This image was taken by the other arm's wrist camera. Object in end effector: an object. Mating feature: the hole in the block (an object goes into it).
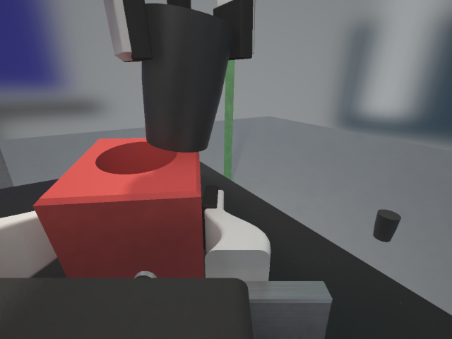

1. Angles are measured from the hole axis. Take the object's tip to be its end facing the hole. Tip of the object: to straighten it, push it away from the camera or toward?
Away
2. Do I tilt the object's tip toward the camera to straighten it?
No.
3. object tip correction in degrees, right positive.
10
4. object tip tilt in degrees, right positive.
-10
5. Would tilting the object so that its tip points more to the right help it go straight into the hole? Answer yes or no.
yes
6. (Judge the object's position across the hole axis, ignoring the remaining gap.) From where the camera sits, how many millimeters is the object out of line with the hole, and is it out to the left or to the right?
16 mm, to the right
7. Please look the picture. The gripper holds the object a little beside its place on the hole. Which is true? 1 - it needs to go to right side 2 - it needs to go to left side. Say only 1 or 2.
2
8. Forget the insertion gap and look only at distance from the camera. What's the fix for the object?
Move it toward the camera.
